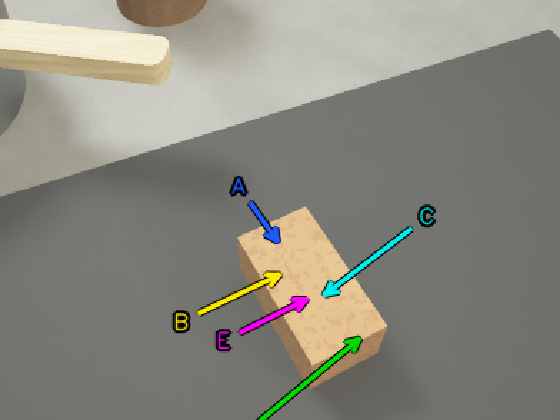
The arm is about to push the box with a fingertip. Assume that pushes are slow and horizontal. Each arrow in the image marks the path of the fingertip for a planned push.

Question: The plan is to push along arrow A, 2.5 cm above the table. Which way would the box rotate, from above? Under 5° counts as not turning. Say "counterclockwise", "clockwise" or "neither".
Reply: neither
